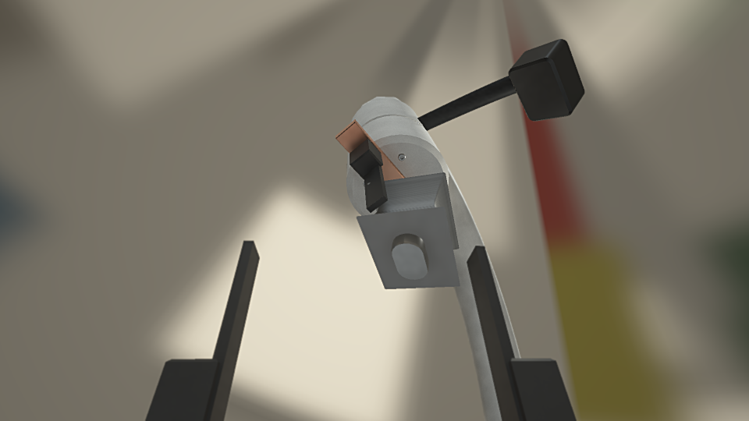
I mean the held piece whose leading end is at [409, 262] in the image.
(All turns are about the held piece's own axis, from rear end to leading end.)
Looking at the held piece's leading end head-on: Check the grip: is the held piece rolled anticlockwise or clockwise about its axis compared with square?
clockwise
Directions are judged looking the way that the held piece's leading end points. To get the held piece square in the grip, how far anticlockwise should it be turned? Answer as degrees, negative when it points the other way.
-23
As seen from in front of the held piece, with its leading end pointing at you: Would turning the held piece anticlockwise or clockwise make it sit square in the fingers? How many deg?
anticlockwise, 23°
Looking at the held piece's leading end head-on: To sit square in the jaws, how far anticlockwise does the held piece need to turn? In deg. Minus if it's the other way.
23
